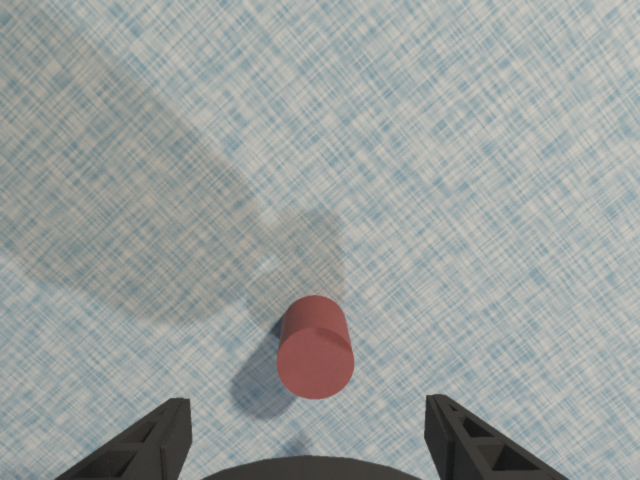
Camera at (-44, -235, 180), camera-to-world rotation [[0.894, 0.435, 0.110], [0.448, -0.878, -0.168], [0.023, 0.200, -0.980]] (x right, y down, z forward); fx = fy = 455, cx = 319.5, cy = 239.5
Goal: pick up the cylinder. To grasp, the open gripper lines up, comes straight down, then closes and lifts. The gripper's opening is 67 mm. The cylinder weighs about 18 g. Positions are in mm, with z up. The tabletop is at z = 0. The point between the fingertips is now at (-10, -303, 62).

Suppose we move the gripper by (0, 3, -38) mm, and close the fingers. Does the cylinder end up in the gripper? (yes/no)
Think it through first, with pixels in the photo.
Open fingertips: (221, 351) and (402, 349)
Their height above the table: 24 mm
Way in: clear.
The fingers overlap it by 11 mm from their tips.
Width at the pads: 26 mm
Once gripped, the pads press on it head-on.
Weight: about 18 g
Center of mass: (314, 343), 0 mm horizontally from the middle of where it's gripped
The pads can hold that.
Answer: yes
